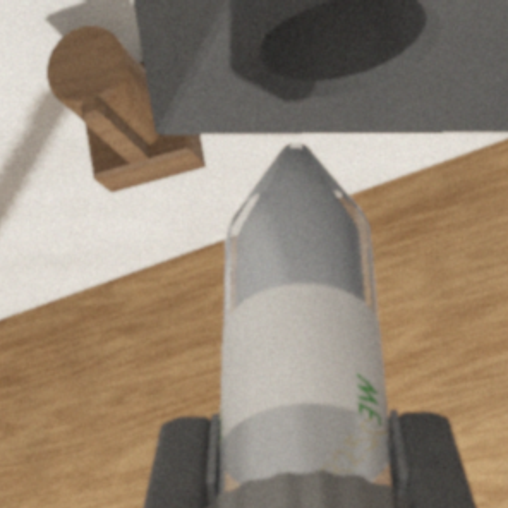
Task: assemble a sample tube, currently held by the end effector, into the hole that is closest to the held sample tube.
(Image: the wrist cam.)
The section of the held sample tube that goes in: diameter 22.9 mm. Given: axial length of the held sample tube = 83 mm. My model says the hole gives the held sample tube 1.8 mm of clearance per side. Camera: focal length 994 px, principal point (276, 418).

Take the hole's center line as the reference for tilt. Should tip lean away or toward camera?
toward
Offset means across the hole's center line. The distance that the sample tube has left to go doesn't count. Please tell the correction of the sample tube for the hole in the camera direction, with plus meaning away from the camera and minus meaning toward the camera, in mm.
-14 mm
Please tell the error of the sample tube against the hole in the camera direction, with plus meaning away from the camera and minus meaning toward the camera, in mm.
+14 mm
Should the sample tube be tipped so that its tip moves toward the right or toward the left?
Its tip should move toward the left.
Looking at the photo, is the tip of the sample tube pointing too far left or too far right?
It's pointing too far right.
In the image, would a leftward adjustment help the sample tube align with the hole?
No
